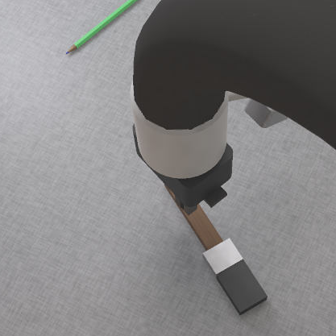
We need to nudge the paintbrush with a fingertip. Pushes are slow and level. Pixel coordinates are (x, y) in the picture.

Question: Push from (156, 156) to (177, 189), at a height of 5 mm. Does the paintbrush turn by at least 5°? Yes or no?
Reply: No

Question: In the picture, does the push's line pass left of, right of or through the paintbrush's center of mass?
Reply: Through it

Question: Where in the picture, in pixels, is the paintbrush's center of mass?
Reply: (214, 246)

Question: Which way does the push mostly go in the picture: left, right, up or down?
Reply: down
